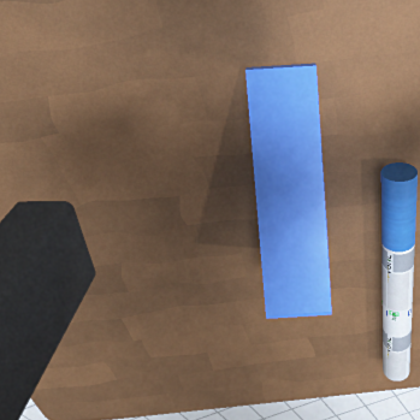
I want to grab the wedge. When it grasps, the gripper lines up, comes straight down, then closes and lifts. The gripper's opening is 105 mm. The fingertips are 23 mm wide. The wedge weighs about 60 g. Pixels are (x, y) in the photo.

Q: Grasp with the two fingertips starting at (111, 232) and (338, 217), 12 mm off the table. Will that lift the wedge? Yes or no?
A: Yes
